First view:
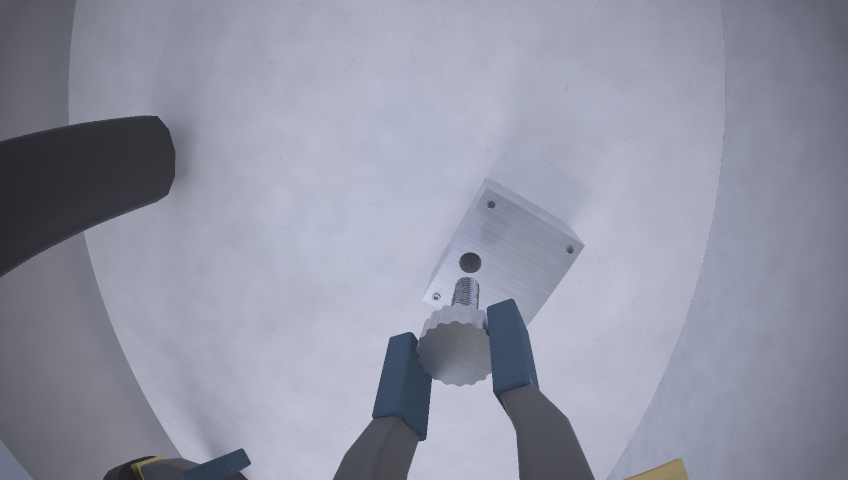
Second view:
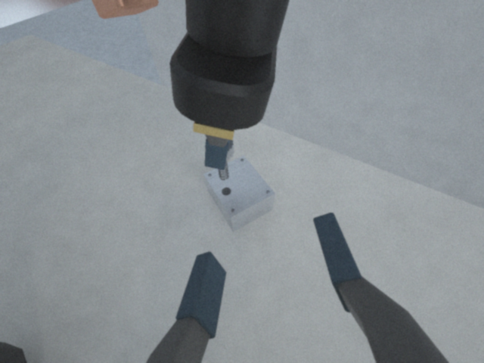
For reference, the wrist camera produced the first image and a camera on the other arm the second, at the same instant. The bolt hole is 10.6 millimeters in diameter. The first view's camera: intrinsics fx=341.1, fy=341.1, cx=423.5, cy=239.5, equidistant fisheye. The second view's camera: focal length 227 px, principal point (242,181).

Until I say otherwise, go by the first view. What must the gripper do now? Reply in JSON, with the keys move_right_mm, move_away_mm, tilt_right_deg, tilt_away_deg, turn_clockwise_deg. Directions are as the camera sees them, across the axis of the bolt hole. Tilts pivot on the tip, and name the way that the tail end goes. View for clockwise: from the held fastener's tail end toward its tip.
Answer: {"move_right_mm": 0.0, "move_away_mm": 0.0, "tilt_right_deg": 0, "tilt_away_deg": 0, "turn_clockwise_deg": 0}
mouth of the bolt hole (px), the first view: (470,262)
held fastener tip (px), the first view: (467,287)
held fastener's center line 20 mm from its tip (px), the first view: (463,312)
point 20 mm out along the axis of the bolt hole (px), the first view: (467,281)
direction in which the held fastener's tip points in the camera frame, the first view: [0.17, -0.32, 0.93]
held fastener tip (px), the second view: (224,176)
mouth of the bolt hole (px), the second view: (226,191)
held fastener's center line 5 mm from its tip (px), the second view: (223,173)
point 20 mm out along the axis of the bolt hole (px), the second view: (224,180)
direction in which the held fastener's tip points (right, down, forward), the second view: [0.03, 0.59, 0.80]
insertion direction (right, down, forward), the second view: [0.03, 0.59, 0.80]
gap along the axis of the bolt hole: 25.5 mm
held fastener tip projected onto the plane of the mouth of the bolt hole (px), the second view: (226,191)
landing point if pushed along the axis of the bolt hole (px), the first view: (470,262)
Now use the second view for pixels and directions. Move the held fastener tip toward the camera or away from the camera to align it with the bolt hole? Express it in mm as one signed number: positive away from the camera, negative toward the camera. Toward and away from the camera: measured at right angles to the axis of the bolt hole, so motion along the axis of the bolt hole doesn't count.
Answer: 0.0
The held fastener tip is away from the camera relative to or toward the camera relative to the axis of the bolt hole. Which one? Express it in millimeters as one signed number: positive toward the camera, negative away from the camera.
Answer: 0.0
